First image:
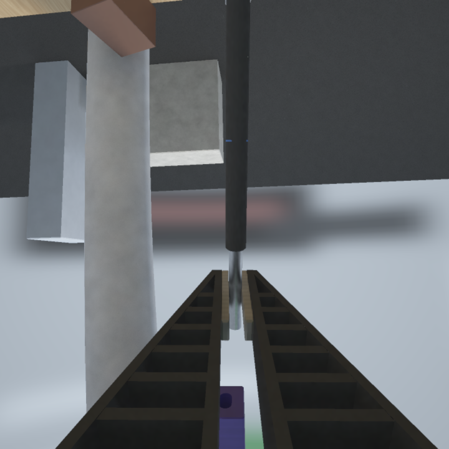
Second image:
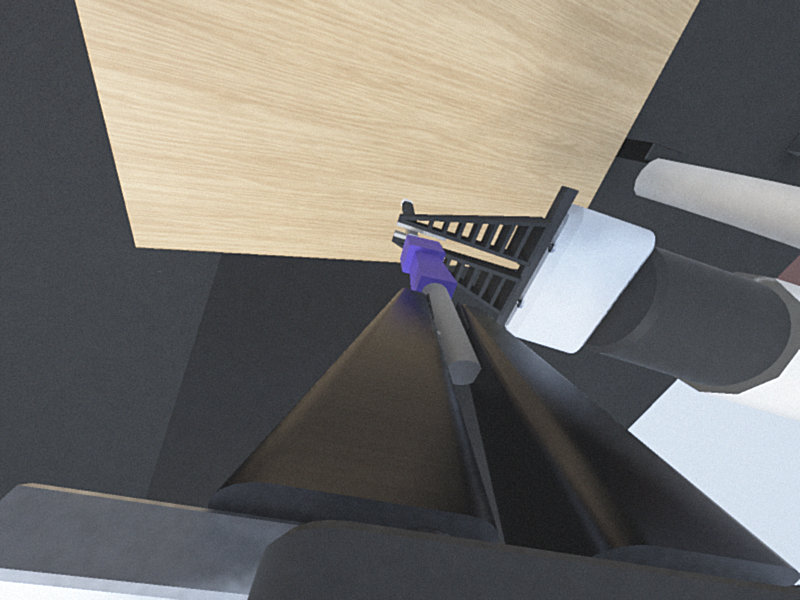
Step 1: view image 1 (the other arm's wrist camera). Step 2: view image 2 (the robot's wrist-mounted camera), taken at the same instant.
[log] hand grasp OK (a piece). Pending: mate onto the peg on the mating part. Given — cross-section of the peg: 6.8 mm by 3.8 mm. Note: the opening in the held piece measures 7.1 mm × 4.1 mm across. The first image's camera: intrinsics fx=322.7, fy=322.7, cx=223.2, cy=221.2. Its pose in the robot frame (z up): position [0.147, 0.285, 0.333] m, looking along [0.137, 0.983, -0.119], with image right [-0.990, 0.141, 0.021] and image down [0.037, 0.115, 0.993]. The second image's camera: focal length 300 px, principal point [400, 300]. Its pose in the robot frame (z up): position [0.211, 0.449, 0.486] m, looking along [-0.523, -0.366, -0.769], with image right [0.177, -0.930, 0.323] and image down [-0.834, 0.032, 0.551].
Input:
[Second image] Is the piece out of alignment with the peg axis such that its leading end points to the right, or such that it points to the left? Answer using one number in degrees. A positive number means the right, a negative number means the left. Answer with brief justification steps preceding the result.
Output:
Leading end at [419, 250]
50 mm back along its center line: [442, 315]
If it were straight, that would be at [431, 308]
The difference has a component of 9.9 px to the right
At about 3.48 px/mm, that's 9.9 / 3.48 = 2.8 mm
Its rear end leans asin(2.8 / 50) = 3° that way, so its leading end points to the left
=> -3

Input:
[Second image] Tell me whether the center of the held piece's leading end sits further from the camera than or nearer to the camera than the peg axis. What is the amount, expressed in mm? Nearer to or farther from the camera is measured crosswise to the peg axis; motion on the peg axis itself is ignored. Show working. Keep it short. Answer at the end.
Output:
The second image: leading end at [419, 250], peg at [412, 238]
The first image: leading end at [225, 400], peg at [234, 323]
Let g be the gap along the axis, d the offset away from the second image's camera, and s the offset to the right in the second image
s ≈ 2.1 mm
In the second image it looks 5.7 mm out along the axis: 0.29 g + 0.96 d - 0.02 s = 5.7
In the first image it looks 23.3 mm out along the axis: 0.86 g + 0.23 d + 0.45 s = 23.3
Solving: g = 26.5 mm, d = -2.0 mm
=> nearer, 2.0 mm

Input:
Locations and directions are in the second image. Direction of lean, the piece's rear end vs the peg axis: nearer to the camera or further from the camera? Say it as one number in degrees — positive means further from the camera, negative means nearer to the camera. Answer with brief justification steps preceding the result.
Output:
If it were straight, the piece would be seen about 19° from end-on
It's seen about 23° from end-on
Its rear end leans 23 - 19 = 4° further from the camera, so its leading end points nearer to the camera
=> 4

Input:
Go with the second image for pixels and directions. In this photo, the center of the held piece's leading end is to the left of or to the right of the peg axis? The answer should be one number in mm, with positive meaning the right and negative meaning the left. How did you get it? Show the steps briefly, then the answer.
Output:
Leading end at [419, 250], peg at [412, 238]
Gap along the axis ≈ 26.4 mm
Pushed straight on, it lands at [416, 233]
Its miss has a component of 4.2 px to the right
Scale that way ≈ 1.96 px/mm
Offset = 4.2 / 1.96 = 2.1 mm
=> 2.1

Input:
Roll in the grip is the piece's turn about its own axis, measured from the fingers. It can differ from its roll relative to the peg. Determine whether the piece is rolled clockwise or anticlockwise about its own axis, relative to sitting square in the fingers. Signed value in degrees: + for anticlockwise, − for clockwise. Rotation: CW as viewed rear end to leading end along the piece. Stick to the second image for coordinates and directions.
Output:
2
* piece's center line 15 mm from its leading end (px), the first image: [226, 442]
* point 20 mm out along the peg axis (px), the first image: [234, 381]
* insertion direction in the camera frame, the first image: [0.00, -0.98, -0.22]
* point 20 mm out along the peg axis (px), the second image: [414, 251]
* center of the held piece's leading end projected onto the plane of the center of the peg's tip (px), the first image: [225, 325]
